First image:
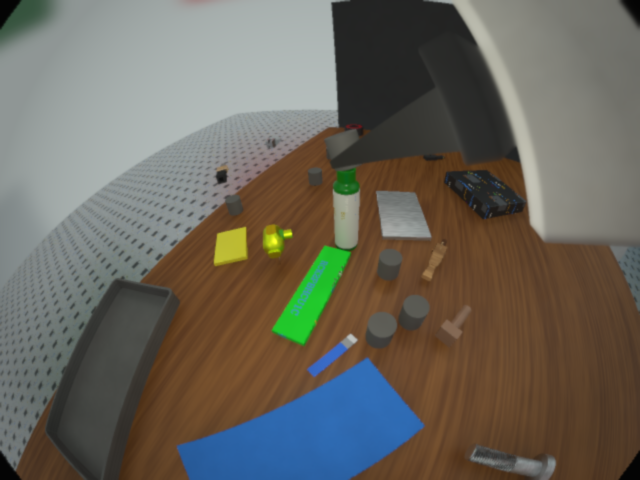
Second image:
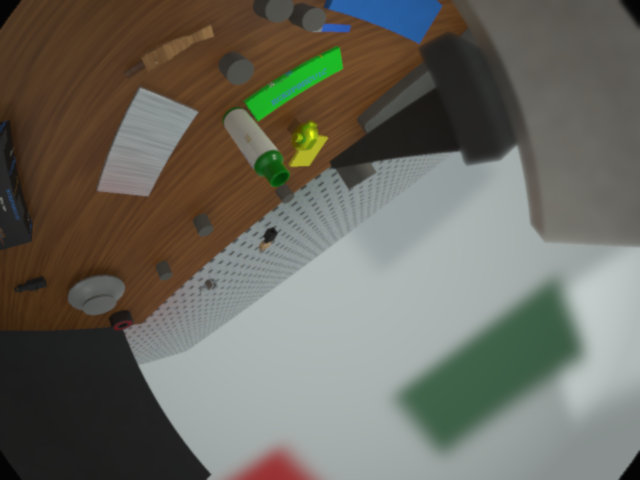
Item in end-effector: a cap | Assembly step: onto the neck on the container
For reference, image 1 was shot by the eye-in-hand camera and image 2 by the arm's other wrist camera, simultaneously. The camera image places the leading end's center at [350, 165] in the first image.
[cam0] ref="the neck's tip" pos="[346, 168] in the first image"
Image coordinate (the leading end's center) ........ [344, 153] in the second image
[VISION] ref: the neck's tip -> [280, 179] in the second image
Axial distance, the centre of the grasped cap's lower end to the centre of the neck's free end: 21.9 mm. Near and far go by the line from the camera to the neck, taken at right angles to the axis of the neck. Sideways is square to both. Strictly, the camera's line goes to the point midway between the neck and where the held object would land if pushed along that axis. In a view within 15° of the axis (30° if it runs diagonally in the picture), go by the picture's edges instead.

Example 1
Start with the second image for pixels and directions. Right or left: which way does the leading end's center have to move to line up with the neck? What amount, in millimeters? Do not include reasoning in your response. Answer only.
41.9 mm left
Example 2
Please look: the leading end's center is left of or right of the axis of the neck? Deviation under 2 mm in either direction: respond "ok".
right
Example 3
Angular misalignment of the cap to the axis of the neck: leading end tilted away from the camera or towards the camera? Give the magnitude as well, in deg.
19° towards
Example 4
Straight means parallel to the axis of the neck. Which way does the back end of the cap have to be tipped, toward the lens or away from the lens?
Toward the lens
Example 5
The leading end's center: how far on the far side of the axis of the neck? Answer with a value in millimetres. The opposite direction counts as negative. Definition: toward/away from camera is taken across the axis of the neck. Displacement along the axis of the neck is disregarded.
-11.3
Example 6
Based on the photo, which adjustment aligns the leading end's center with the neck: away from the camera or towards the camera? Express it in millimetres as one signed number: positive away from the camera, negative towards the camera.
11.3
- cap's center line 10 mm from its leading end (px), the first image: [345, 149]
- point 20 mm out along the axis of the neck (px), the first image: [345, 144]
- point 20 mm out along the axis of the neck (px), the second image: [296, 200]
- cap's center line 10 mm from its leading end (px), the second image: [353, 167]
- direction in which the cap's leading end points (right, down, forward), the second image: [-0.54, -0.84, -0.10]
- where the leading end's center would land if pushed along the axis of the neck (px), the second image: [323, 131]
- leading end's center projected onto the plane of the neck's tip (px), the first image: [350, 196]
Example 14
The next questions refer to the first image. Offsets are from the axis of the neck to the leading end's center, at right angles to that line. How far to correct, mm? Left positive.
3.0 mm
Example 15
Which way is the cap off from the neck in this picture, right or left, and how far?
Right, 3.0 mm
